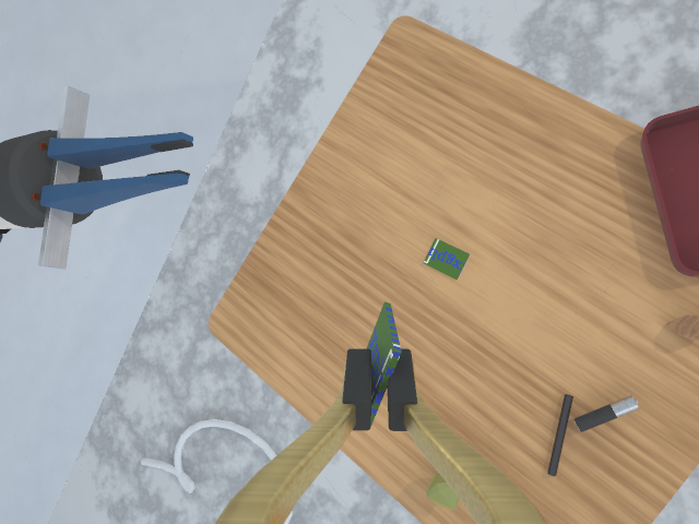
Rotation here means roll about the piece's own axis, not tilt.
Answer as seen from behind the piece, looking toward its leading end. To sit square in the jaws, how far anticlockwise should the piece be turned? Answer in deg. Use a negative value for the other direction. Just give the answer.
20
